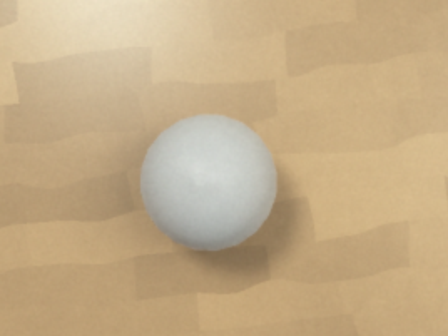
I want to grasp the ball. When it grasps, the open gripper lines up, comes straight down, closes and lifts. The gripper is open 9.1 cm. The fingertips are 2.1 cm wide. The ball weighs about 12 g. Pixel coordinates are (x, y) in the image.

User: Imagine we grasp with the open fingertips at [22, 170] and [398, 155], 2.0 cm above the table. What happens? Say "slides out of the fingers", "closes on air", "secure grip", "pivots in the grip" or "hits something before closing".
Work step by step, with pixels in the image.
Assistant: Way in: clear.
The fingers overlap it by 1.3 cm from their tips.
Width at the pads: 3.1 cm
Once gripped, the pads press on it about 10° from head-on.
Weight: about 12 g
Center of mass: [209, 182], 0.4 cm horizontally from the middle of where it's gripped
The pads can hold that.
Answer: secure grip
